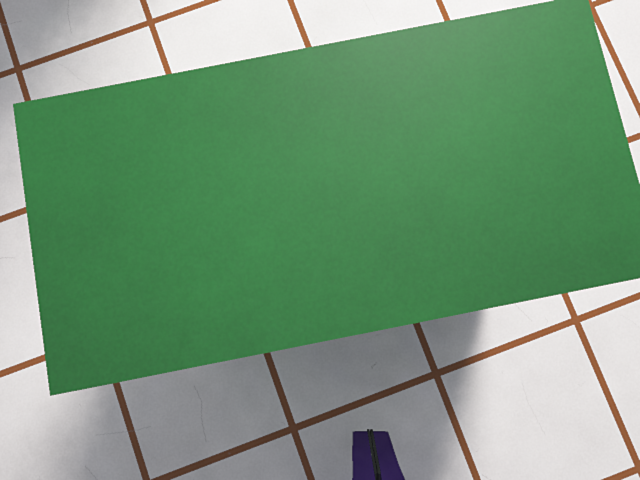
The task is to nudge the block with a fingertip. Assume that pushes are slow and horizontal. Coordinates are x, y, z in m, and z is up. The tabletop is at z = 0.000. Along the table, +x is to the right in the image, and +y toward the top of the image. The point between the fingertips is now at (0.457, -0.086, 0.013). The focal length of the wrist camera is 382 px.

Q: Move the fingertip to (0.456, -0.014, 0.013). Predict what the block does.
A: It slides, and turns counterclockwise by about 20° (seen from above).
